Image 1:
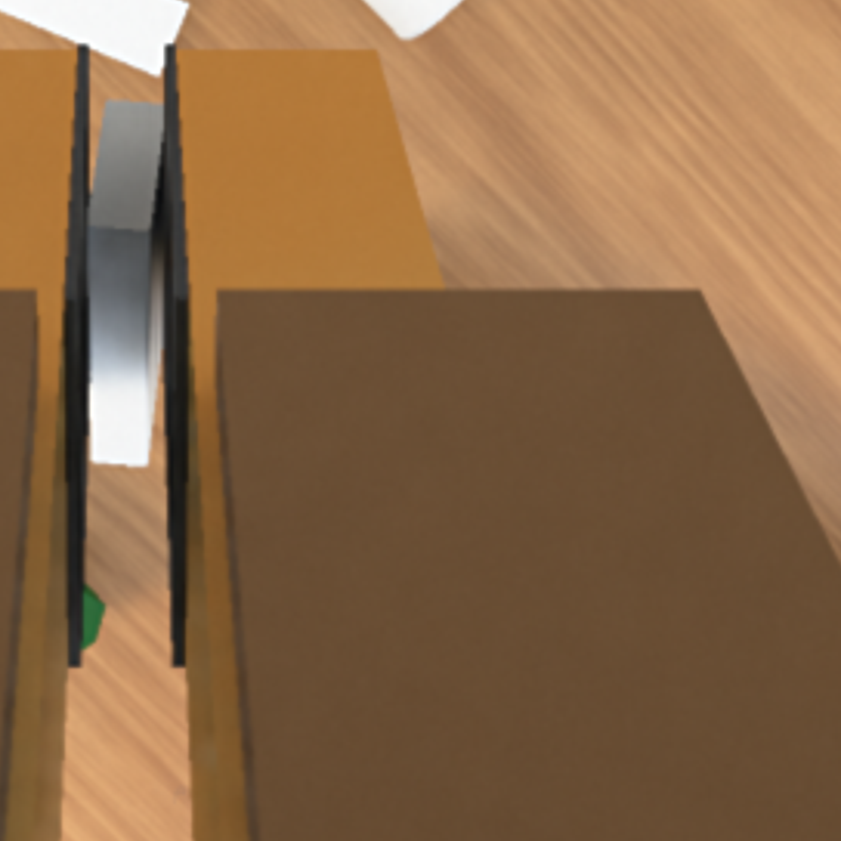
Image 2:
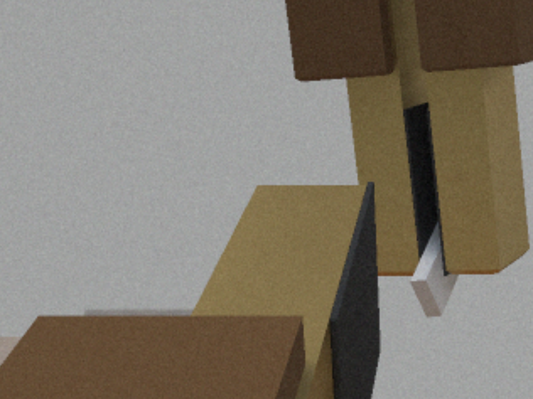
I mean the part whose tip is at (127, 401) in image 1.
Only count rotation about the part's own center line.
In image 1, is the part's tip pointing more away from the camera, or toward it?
away

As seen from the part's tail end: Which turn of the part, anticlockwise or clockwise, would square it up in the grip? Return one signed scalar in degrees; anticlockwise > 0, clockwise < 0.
6
